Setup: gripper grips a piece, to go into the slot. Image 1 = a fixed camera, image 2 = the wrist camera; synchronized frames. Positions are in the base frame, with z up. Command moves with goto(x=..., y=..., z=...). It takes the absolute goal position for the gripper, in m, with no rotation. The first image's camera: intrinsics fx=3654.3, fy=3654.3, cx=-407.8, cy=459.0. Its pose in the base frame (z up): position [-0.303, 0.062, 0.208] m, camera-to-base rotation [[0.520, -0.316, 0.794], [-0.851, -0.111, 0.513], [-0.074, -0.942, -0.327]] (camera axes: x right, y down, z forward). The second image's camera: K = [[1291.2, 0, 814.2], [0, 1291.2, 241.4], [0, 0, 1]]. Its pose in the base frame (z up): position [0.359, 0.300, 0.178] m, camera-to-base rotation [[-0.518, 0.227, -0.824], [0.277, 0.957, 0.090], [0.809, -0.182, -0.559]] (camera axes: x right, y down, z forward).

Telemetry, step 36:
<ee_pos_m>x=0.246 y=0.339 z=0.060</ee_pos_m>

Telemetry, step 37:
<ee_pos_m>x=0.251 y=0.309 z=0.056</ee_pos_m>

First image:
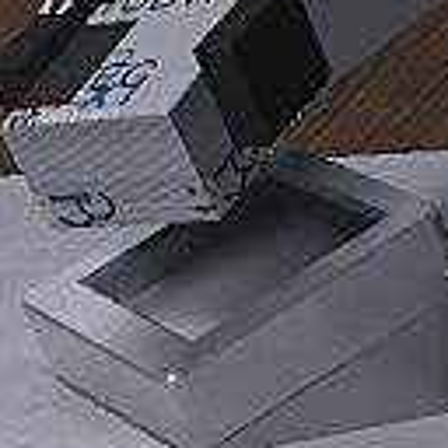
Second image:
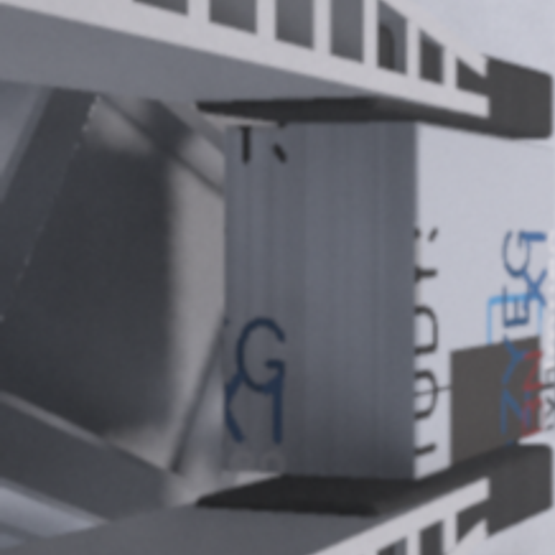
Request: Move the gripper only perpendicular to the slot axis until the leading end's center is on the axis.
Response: goto(x=0.252, y=0.309, z=0.056)
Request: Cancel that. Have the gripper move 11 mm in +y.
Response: goto(x=0.251, y=0.320, z=0.056)
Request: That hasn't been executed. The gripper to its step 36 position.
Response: goto(x=0.246, y=0.339, z=0.060)
